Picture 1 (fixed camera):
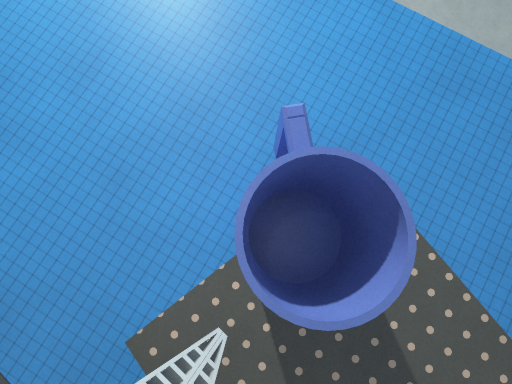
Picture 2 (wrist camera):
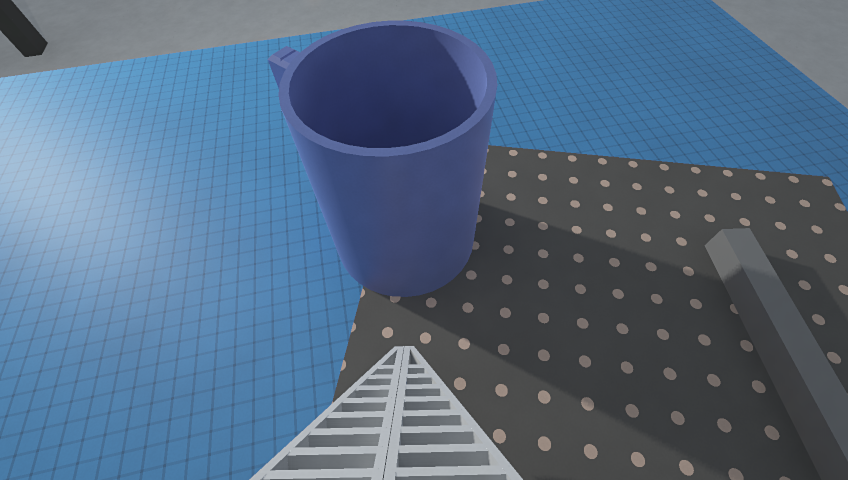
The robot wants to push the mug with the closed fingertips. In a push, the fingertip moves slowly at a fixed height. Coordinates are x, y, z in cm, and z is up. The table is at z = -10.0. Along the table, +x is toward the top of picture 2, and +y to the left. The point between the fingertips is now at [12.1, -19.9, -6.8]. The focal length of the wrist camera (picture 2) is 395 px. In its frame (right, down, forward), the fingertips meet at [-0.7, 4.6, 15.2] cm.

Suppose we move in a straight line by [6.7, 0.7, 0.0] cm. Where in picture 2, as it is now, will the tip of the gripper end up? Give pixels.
[394, 219]

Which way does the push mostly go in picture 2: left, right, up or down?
up

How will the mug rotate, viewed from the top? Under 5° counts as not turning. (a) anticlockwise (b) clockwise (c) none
c
